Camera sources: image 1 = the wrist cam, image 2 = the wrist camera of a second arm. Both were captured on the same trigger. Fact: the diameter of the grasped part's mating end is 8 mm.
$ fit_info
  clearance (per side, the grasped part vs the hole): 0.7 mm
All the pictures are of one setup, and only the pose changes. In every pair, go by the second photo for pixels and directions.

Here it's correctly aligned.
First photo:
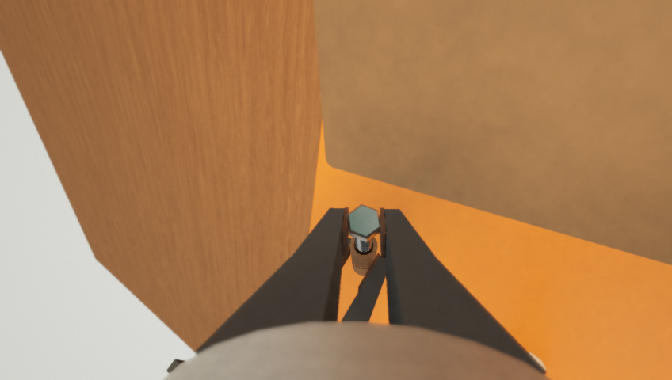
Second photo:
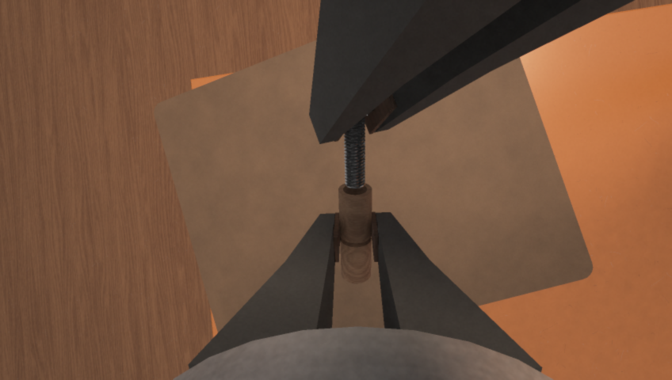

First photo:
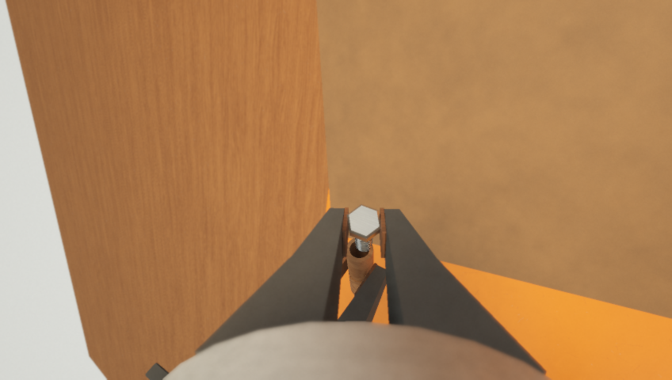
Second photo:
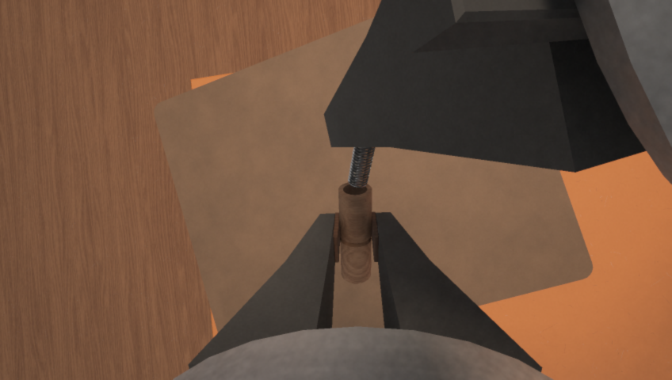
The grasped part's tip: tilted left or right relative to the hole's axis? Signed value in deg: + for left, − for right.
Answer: 9.1
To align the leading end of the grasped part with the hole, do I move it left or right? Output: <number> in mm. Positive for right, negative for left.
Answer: -1.0
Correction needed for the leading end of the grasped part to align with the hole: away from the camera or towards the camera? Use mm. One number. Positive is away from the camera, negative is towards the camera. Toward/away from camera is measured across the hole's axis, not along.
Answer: -2.5
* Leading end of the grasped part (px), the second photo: (357, 182)
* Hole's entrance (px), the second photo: (355, 189)
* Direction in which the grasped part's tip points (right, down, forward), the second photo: [-0.10, 0.75, 0.65]

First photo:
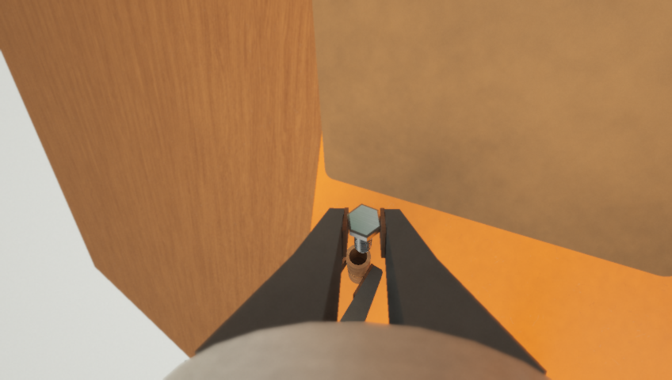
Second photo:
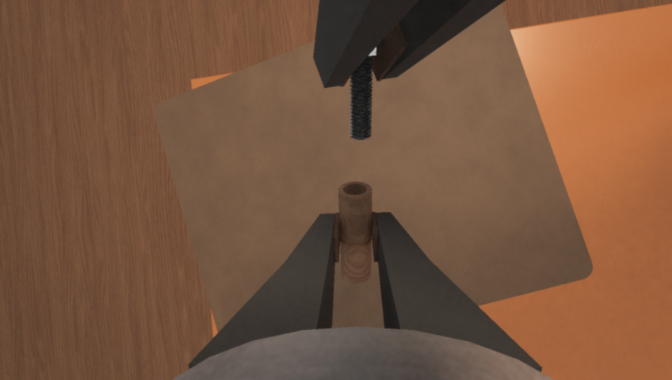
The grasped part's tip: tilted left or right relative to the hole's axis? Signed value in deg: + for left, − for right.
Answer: 0.7
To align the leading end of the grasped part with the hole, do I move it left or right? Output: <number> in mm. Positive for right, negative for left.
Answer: -2.2
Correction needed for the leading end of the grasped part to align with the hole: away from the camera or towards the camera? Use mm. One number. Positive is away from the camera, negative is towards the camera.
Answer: -1.1
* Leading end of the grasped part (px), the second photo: (360, 136)
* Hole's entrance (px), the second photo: (355, 189)
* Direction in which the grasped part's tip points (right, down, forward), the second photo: [0.03, 0.88, 0.47]

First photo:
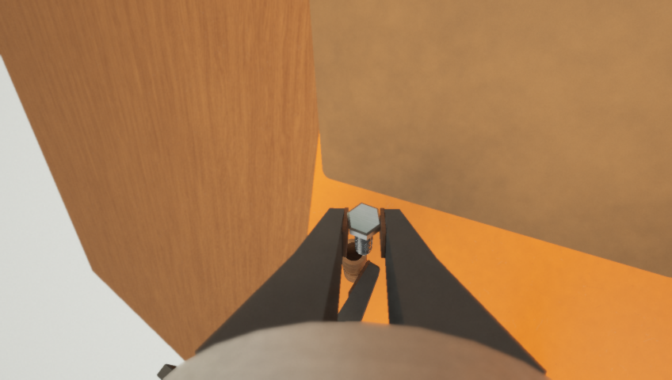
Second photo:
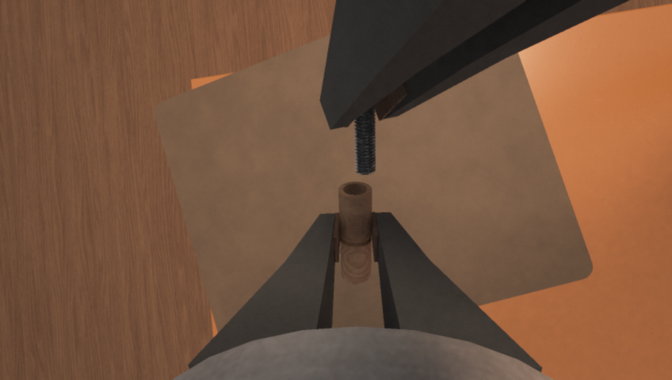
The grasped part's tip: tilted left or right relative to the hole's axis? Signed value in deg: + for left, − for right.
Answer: -1.2
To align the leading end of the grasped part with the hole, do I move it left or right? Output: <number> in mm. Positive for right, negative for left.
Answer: -4.1
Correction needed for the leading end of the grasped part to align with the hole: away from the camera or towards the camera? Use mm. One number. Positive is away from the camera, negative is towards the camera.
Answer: -2.5
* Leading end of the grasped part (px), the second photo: (365, 171)
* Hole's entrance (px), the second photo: (355, 189)
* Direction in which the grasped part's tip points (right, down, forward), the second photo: [0.06, 0.90, 0.43]

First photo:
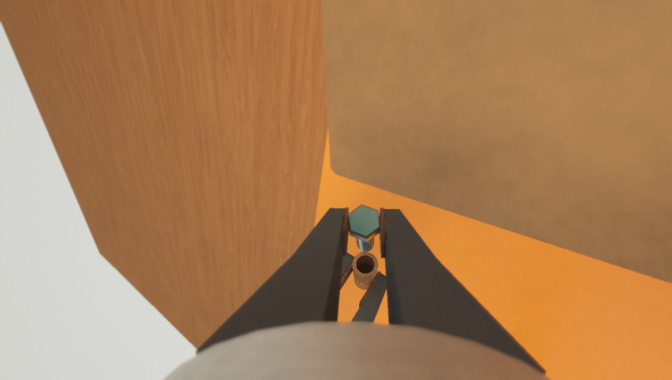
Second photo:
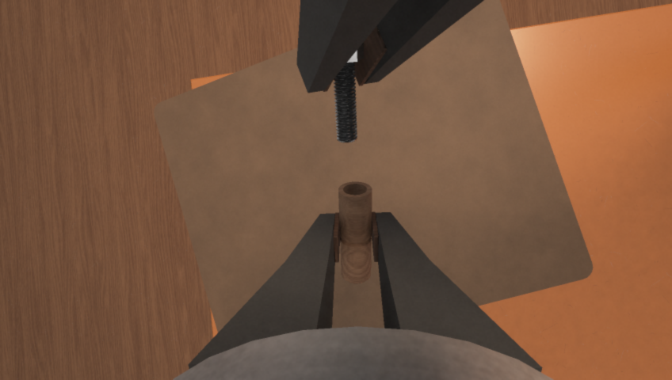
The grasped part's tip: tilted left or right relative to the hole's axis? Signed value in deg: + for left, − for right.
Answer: -1.3
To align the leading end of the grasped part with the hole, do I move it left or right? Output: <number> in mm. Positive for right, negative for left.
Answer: 2.7
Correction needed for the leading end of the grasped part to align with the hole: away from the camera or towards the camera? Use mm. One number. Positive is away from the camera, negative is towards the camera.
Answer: -4.7
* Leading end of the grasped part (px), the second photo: (347, 139)
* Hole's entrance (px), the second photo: (355, 189)
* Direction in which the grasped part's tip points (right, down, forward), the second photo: [0.07, 0.87, 0.48]

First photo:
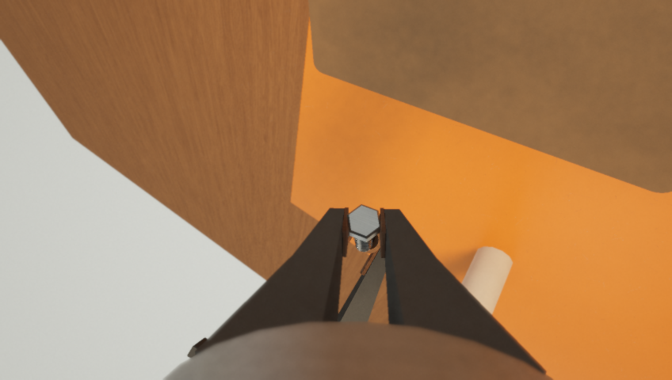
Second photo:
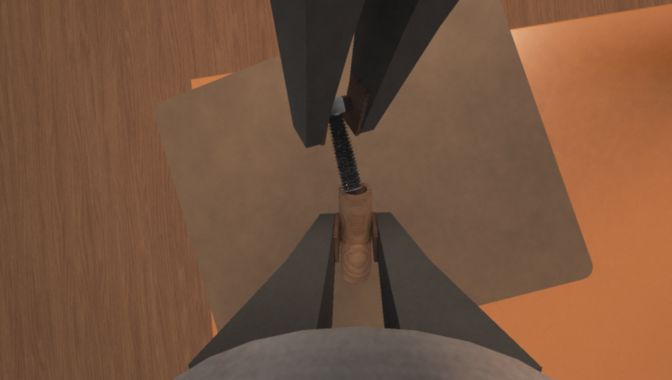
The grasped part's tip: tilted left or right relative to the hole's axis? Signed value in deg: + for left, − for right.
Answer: -12.3
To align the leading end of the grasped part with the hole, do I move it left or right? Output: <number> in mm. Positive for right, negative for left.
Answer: 1.1
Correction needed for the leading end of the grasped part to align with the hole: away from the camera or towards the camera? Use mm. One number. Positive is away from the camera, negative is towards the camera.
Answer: 3.0
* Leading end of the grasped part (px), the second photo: (352, 189)
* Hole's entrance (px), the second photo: (355, 189)
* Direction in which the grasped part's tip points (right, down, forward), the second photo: [0.24, 0.95, 0.19]
